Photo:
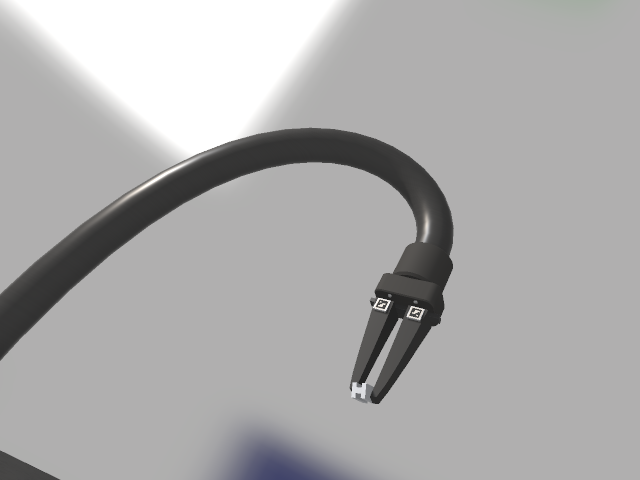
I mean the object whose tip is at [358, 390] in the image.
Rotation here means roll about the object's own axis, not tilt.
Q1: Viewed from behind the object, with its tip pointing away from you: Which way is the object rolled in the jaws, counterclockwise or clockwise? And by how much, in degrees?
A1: Clockwise, 15°

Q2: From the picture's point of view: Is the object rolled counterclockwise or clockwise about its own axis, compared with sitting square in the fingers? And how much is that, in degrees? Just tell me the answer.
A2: Counterclockwise, 15°

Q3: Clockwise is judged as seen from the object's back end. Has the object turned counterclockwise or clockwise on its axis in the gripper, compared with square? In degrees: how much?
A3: Clockwise, 15°

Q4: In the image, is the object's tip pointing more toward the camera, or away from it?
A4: Toward
